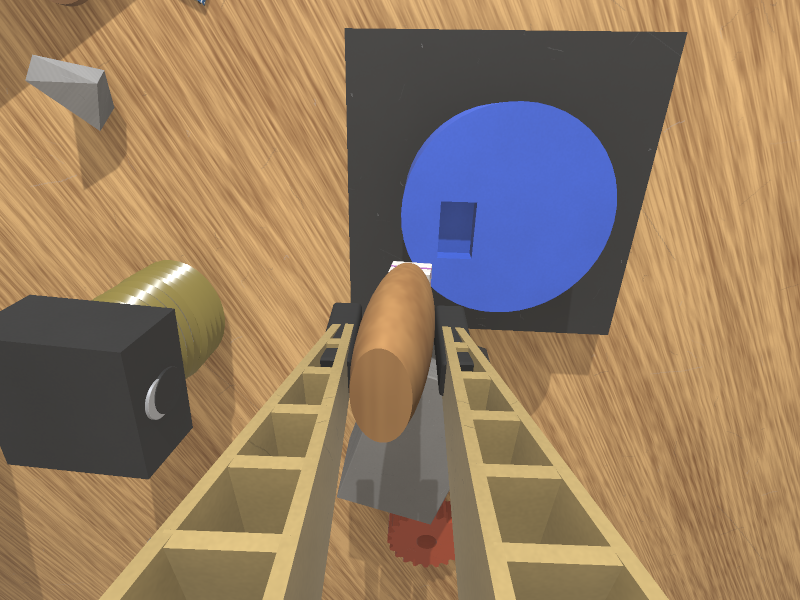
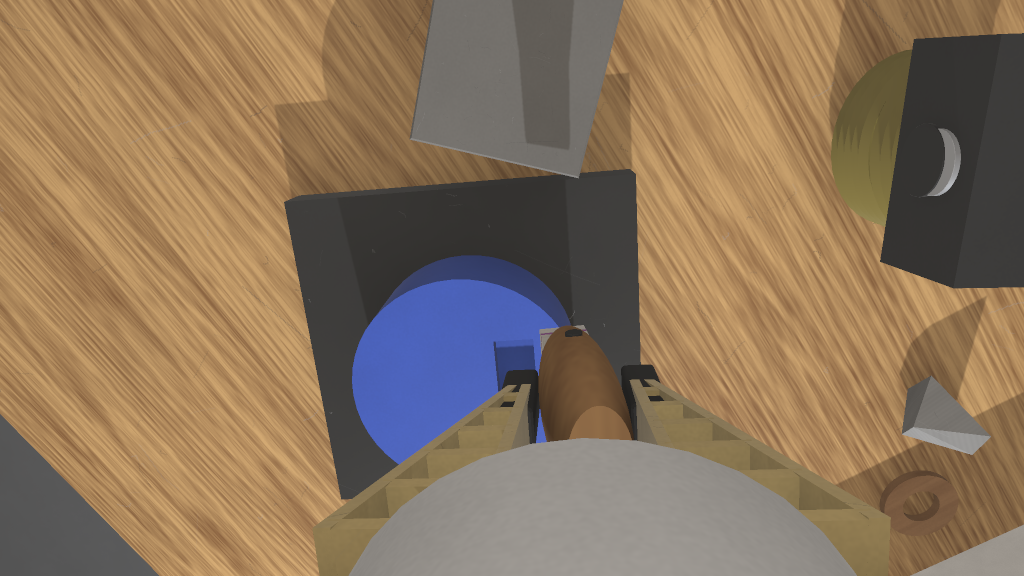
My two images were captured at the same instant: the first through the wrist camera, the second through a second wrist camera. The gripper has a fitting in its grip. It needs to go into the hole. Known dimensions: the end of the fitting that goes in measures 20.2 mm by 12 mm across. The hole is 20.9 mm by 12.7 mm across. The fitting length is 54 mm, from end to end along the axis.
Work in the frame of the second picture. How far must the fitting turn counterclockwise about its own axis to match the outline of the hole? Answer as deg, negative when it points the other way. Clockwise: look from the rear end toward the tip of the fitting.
0
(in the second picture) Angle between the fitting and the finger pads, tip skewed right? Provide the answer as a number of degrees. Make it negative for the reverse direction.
-8
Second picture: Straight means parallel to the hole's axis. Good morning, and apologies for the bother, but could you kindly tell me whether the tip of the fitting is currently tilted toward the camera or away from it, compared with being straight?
Away
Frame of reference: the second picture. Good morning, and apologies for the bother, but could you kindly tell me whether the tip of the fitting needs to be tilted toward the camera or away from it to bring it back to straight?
Toward
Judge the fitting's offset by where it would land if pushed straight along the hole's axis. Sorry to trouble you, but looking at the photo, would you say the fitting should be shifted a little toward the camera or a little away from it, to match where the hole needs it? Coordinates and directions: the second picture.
away
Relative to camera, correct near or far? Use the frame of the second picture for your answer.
Far
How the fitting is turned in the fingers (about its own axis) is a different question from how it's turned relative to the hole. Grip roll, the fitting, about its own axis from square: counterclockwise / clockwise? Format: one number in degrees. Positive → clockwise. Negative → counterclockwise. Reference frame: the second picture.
0
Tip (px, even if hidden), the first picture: [411, 290]
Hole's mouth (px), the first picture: [456, 231]
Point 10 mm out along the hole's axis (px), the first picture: [458, 238]
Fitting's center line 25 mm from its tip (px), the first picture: [400, 329]
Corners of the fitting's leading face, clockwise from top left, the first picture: [394, 261], [431, 264], [428, 318], [393, 315]
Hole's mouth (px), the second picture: [515, 370]
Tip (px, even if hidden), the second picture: [563, 360]
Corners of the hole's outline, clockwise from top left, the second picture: [493, 341], [533, 339], [537, 398], [499, 400]
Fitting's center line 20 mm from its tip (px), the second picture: [574, 390]
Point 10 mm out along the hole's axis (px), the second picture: [514, 384]
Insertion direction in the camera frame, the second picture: [0.05, -0.30, 0.95]
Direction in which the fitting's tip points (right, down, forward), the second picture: [-0.05, -0.26, 0.96]
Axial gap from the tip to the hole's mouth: 25.1 mm
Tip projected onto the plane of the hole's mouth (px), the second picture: [560, 328]
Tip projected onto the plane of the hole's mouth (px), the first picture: [413, 264]
